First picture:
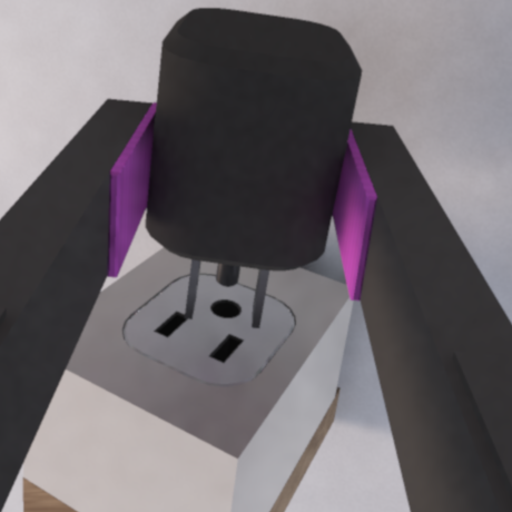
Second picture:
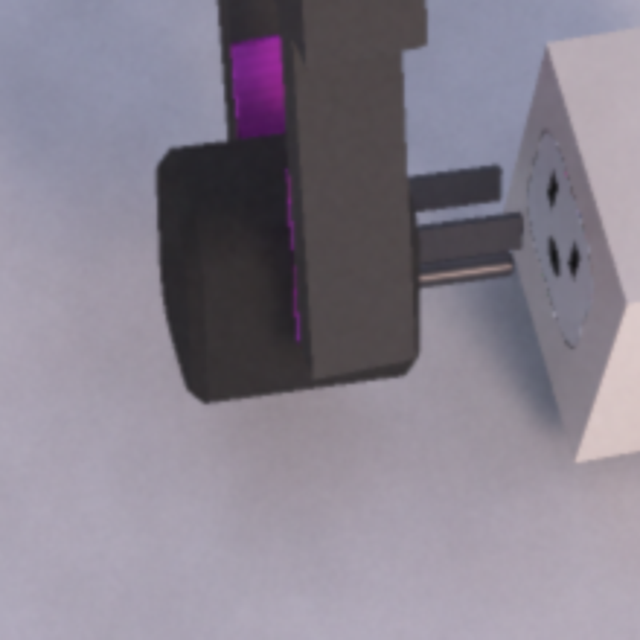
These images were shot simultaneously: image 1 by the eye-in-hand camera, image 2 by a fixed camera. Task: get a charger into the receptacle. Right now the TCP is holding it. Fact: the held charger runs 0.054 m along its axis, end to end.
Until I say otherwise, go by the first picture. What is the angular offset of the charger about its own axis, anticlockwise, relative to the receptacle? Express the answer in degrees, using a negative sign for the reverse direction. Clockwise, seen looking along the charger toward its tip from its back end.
25.7
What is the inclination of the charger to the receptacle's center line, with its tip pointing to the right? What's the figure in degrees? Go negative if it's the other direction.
-1.7
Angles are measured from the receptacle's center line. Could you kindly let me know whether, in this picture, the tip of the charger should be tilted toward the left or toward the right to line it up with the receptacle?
The tip should be tilted toward the right.
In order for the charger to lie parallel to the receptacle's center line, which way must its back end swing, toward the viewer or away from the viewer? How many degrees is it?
1.3 degrees away
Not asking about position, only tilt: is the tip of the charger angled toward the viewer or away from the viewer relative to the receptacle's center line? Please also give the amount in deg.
1.3 degrees away
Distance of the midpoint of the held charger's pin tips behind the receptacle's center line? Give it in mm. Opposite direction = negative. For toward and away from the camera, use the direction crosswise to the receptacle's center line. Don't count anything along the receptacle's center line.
-2
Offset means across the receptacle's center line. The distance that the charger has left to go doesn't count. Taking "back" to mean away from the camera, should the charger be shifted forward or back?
back
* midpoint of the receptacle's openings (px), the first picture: (212, 322)
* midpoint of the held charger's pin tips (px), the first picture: (224, 298)
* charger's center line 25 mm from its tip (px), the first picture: (241, 186)
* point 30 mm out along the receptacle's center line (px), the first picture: (226, 190)
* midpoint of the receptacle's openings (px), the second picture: (559, 240)
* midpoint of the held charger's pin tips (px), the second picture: (511, 232)
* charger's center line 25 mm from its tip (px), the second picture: (356, 252)
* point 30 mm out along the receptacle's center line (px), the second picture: (375, 272)
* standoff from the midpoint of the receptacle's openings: 7 mm
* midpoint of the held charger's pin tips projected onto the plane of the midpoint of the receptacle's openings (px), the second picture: (555, 224)
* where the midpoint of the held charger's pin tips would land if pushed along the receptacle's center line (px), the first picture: (221, 328)
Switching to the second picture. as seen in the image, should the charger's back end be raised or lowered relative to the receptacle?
it should be lowered.
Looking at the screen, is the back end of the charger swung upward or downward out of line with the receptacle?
upward
